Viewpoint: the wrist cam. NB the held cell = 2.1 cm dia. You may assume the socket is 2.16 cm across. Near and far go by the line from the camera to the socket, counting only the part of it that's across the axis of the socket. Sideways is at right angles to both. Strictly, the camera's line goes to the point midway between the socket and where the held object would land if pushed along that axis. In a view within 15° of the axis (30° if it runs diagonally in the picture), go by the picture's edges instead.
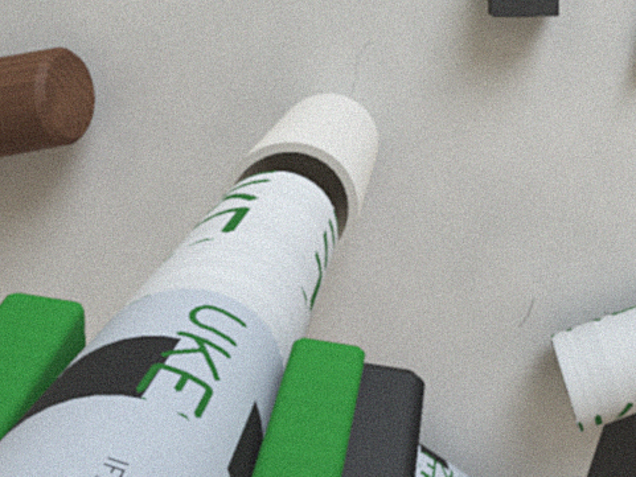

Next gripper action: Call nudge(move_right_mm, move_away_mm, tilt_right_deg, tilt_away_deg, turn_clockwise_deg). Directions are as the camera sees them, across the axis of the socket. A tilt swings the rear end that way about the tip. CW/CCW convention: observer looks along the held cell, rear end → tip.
nudge(0.1, 0.0, 0, 0, 0)

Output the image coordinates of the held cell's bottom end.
[274, 233]

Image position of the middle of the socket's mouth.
[288, 210]

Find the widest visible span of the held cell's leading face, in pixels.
130 px

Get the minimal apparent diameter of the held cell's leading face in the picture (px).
123 px

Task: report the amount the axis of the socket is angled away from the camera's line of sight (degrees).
23°

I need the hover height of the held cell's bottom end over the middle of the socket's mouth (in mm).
10 mm

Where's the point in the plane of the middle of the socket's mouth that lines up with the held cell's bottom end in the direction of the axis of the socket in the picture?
[287, 210]
